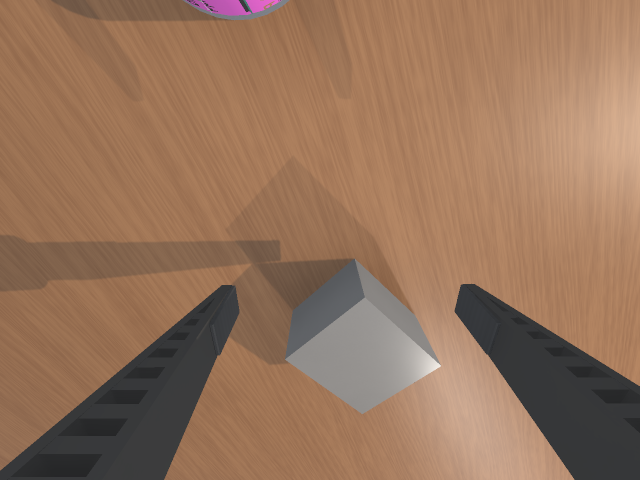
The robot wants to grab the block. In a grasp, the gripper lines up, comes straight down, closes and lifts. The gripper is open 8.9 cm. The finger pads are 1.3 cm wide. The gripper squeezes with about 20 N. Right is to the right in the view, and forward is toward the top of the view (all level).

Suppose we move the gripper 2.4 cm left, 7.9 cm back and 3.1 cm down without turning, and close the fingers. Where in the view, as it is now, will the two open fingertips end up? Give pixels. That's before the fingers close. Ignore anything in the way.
[231, 371] and [369, 371]

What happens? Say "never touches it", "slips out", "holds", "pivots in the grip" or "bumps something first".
bumps something first

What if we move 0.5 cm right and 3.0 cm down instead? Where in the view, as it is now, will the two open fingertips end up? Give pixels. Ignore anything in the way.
[264, 264] and [438, 263]

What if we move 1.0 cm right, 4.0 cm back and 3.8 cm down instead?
[282, 316] and [429, 315]

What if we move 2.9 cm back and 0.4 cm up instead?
[243, 360] and [447, 360]
